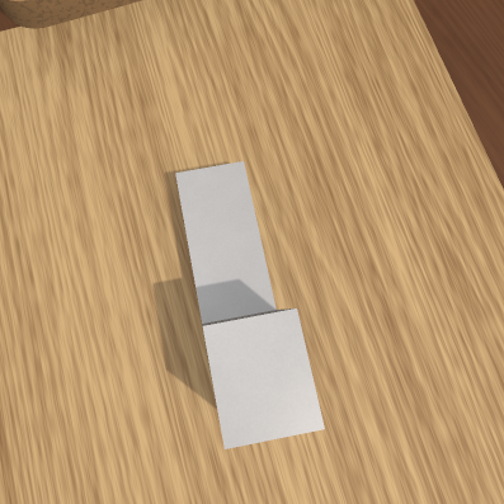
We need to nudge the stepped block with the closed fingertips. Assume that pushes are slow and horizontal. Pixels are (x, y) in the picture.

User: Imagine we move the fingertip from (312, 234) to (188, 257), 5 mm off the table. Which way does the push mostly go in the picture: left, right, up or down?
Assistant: left

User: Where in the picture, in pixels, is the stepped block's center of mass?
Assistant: (240, 317)

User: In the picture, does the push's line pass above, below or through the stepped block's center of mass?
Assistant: Above it

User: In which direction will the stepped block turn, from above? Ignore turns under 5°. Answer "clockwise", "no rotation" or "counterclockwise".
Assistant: counterclockwise
